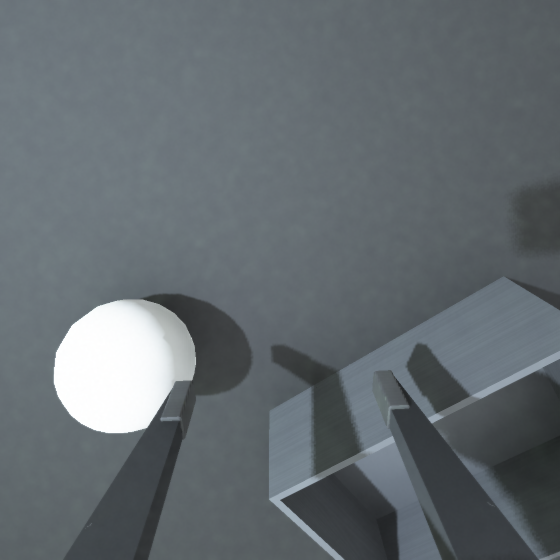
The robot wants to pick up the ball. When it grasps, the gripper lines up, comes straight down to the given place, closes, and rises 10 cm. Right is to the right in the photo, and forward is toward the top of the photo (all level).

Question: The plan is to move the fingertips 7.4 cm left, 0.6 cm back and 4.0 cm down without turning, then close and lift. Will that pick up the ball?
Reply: Yes

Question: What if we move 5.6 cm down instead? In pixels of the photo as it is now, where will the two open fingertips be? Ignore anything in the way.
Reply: (215, 323) and (346, 316)

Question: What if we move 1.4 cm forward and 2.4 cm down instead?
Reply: (202, 331) and (361, 323)
